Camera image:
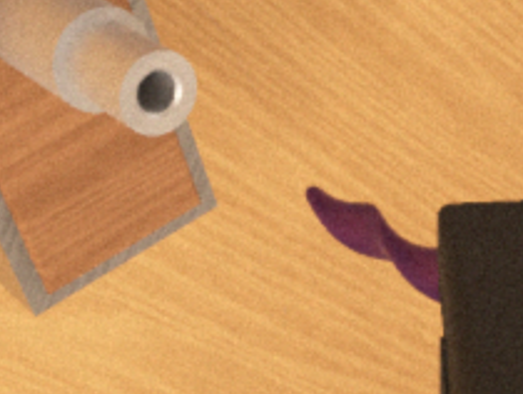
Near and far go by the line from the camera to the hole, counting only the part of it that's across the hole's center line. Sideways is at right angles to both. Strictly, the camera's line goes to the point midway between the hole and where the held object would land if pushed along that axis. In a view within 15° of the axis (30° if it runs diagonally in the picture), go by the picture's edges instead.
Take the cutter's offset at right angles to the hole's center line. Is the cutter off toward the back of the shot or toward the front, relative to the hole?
Toward the front
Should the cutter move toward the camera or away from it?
away
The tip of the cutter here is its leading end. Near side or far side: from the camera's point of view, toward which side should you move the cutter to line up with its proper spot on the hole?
Far side
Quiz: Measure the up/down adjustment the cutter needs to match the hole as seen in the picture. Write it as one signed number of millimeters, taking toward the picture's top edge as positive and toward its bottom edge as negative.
+1.3 mm
